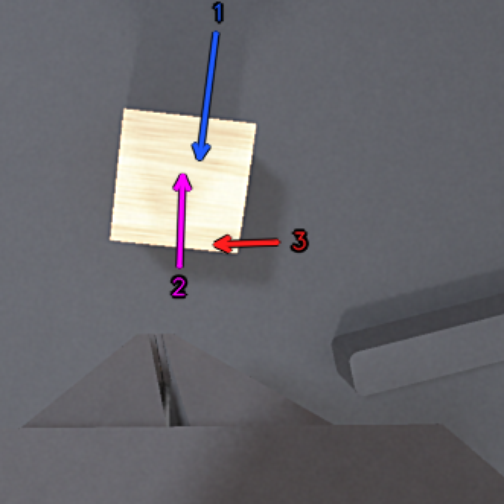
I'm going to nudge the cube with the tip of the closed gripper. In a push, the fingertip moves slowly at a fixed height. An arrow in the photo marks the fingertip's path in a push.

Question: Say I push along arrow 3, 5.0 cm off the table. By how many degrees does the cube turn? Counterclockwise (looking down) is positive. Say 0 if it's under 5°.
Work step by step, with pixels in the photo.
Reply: The push goes from (277, 242) to (216, 244).
In the photo, it goes mostly left.
The center of mass is at (174, 178). Projected to the push's height, it's at (180, 182).
The push's line passes below the center of mass.
Pushing left, below the center of mass, turns it clockwise.
Answer: -17
